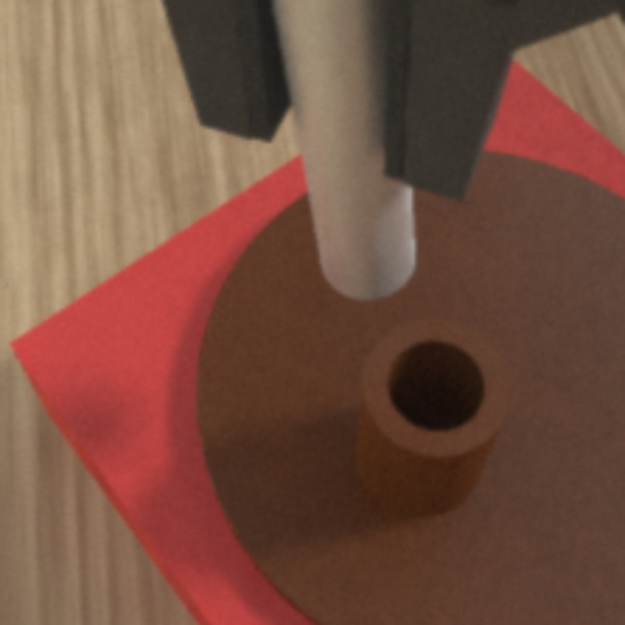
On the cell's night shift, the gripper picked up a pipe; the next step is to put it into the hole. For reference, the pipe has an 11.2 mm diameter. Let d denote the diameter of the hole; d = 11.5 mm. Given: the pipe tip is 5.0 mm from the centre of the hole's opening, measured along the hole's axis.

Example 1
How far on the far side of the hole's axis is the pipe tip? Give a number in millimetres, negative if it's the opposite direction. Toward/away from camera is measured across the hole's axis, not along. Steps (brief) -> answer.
Lower end at (368, 259), hole at (436, 385)
Gap along the axis ≈ 5.0 mm
Pushed straight in, it lands at (366, 279)
Its miss has a component of 93.0 px farther from the camera
Scale that way ≈ 7.51 px/mm
Offset = 93.0 / 7.51 = 12.4 mm
So: 12.4

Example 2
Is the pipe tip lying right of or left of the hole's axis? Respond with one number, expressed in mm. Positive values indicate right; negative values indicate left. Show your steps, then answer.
Lower end at (368, 259), hole at (436, 385)
Gap along the axis ≈ 5.0 mm
Pushed straight in, it lands at (366, 279)
Its miss has a component of 84.9 px left
Scale that way ≈ 8.34 px/mm
Offset = 84.9 / 8.34 = 10.2 mm
So: -10.2

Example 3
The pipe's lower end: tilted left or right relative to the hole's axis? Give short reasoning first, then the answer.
Lower end at (368, 259)
30 mm back along its center line: (348, 91)
If it were straight, that would be at (381, 105)
The difference has a component of 35.6 px left
At about 10.28 px/mm, that's 35.6 / 10.28 = 3.5 mm
Its rear end leans asin(3.5 / 30) = 7° that way, so its lower end points right
So: right

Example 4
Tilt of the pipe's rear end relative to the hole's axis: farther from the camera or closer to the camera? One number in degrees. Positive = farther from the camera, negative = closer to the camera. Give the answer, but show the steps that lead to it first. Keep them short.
If it were straight, the pipe would be seen about 30° from end-on
It's seen about 33° from end-on
Its rear end leans 33 - 30 = 3° farther from the camera, so its lower end points closer to the camera
So: 3
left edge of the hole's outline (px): (387, 377)
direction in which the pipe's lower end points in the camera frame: [0.09, 0.59, 0.80]
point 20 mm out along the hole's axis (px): (455, 306)
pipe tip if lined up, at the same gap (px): (440, 367)
